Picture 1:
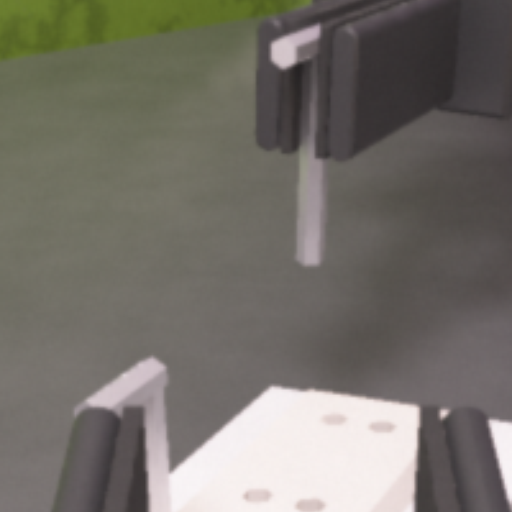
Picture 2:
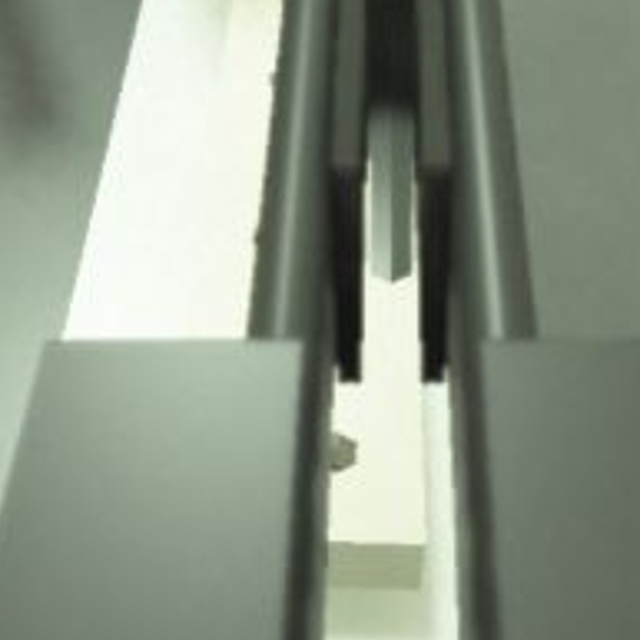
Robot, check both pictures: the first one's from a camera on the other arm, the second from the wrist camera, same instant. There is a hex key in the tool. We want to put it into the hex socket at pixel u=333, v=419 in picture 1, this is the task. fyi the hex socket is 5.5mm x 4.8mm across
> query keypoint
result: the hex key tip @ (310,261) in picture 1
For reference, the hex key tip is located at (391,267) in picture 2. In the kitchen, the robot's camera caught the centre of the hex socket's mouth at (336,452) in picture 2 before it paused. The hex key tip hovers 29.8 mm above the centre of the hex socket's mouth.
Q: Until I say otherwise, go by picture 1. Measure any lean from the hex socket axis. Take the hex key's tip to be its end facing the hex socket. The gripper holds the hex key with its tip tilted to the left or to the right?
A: The tip is tilted to the left.

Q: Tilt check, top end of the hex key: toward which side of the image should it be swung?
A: Left

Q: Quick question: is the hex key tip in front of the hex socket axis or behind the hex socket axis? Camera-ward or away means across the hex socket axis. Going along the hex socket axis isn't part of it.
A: behind

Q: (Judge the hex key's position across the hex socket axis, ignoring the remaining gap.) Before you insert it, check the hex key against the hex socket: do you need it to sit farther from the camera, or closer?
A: Closer

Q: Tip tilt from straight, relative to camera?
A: 2° away from the camera.
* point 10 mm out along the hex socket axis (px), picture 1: (332,368)
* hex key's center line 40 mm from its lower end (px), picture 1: (319,33)
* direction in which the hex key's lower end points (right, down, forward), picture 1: [-0.03, 0.92, 0.39]
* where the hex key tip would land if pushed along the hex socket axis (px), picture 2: (372,455)
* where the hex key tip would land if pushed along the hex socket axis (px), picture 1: (314,415)

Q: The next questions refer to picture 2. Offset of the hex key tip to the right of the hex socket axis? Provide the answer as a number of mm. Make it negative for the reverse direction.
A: +4.1

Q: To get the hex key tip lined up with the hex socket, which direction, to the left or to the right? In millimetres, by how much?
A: left, 4.1 mm
